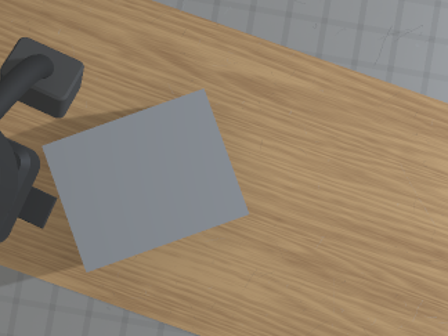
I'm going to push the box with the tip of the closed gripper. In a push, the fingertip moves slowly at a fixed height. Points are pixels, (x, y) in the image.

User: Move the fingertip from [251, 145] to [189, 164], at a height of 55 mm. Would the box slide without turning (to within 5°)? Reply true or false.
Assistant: true

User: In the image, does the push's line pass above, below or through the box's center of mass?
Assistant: Through it

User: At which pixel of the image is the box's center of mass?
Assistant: [145, 180]

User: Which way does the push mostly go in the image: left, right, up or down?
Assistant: left
